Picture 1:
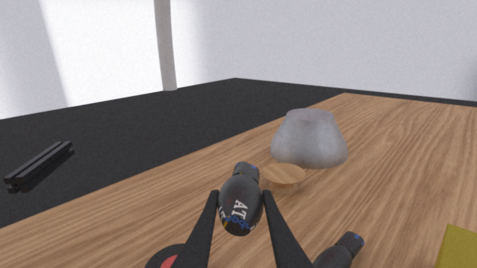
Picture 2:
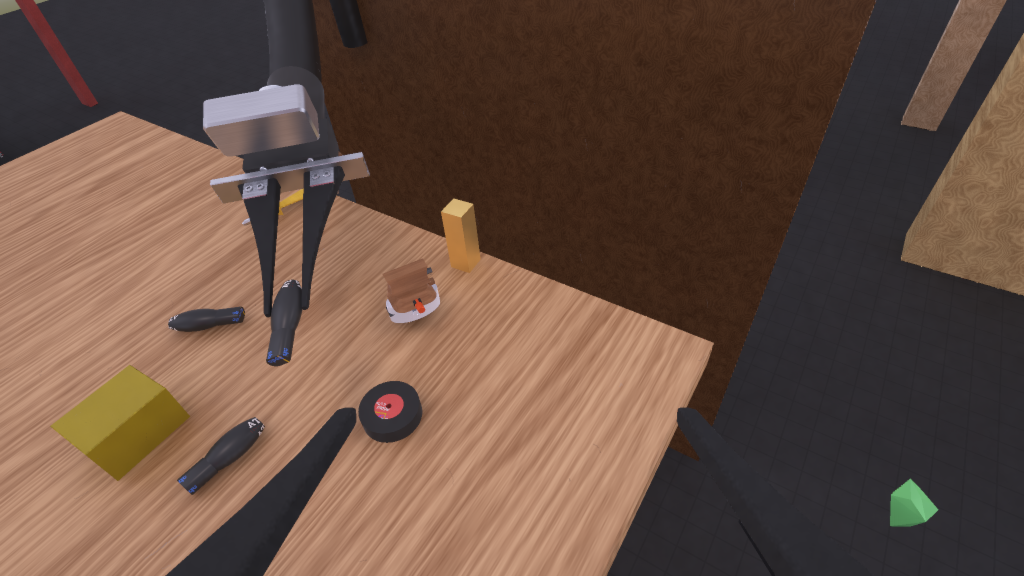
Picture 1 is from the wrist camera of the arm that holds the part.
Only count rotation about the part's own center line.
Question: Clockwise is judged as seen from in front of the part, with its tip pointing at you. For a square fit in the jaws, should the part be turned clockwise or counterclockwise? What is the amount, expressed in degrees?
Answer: clockwise, 23.9 degrees
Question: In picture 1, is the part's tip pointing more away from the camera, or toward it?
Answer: away
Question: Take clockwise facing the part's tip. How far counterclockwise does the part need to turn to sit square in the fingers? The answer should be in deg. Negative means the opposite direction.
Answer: -23.9
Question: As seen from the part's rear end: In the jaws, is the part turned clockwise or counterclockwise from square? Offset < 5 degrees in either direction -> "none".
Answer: clockwise
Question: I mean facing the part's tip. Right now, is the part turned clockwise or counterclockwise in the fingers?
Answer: counterclockwise
